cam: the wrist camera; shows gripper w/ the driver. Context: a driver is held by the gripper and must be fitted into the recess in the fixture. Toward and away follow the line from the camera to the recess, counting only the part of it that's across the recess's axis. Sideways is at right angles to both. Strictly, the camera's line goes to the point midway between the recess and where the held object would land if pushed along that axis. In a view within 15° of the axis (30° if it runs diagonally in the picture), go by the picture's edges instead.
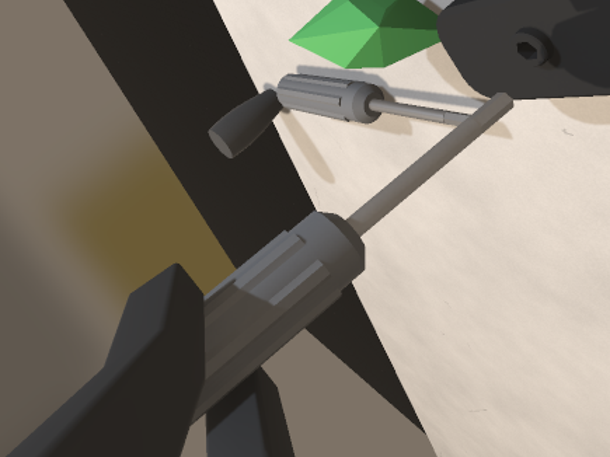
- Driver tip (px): [506, 99]
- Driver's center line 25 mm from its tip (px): [423, 168]
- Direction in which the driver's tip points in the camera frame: [0.78, -0.60, 0.15]
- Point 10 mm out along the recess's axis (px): [498, 77]
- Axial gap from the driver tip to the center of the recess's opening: 10.9 mm
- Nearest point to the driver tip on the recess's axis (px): [495, 79]
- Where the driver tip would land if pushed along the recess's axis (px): [537, 69]
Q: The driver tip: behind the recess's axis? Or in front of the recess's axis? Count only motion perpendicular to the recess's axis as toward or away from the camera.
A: Behind
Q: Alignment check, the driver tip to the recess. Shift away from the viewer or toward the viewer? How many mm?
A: Toward, 2.6 mm
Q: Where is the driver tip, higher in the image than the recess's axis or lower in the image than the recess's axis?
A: Lower
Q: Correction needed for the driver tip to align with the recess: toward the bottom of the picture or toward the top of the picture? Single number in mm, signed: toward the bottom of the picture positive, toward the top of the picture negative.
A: -4.5
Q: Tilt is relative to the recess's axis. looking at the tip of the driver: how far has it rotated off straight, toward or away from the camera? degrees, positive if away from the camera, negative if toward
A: -5°
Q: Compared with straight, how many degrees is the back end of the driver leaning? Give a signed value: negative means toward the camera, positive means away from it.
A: +5°
